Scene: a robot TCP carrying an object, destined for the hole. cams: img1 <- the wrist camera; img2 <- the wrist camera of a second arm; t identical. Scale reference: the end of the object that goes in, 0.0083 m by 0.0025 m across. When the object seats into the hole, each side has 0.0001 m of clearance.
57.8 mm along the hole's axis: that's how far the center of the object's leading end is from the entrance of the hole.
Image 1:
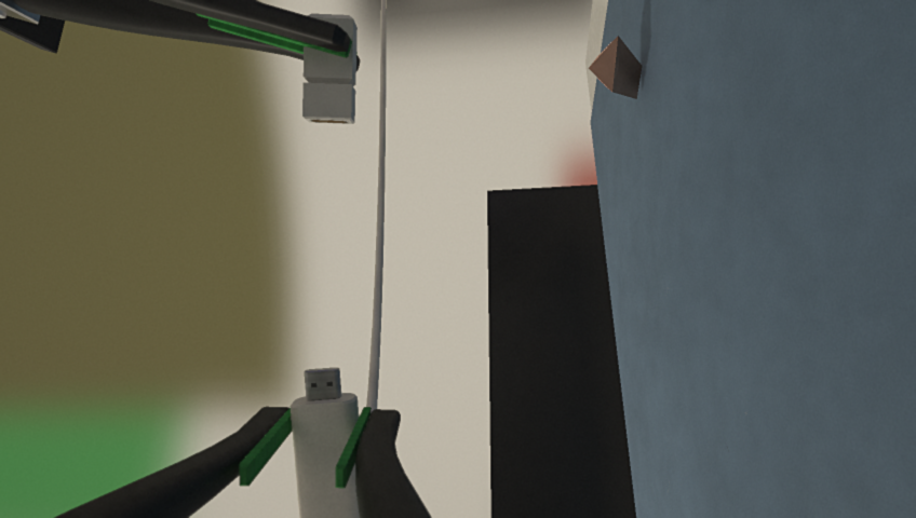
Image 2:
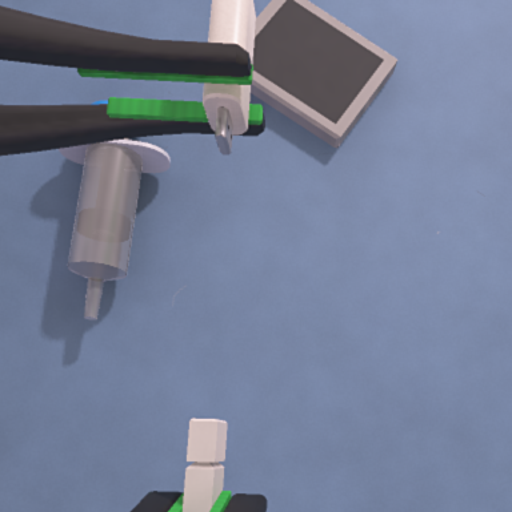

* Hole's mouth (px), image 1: [329, 121]
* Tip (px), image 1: [321, 369]
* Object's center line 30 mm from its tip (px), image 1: [331, 495]
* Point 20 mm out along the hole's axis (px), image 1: [327, 207]
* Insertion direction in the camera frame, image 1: [0.03, -1.00, -0.04]
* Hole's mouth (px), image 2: [209, 419]
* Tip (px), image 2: [223, 145]
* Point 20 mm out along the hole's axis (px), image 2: [217, 320]
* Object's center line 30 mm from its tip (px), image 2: [233, 28]
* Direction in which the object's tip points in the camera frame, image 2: [-0.01, 0.96, -0.28]
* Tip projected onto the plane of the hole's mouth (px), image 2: [201, 419]
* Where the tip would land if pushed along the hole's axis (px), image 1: [327, 120]
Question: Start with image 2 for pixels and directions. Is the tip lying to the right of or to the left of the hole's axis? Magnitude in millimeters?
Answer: Left, 1.5 mm
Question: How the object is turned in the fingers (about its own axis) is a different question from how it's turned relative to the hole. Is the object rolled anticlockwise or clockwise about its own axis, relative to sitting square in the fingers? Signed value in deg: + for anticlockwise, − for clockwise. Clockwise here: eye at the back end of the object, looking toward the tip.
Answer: 0.0
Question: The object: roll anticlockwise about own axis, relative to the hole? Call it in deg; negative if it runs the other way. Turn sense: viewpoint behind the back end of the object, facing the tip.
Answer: 0.0
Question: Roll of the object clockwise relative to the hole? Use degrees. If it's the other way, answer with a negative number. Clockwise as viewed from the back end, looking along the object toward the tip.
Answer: 0.0
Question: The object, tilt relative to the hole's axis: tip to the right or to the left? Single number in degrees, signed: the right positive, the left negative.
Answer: -0.4
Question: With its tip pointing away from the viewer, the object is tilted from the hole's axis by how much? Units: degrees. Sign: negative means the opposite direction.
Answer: -6.0
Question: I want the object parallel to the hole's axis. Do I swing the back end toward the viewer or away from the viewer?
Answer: Toward
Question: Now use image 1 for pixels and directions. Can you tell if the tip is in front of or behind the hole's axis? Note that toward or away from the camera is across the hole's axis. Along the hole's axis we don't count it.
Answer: In front
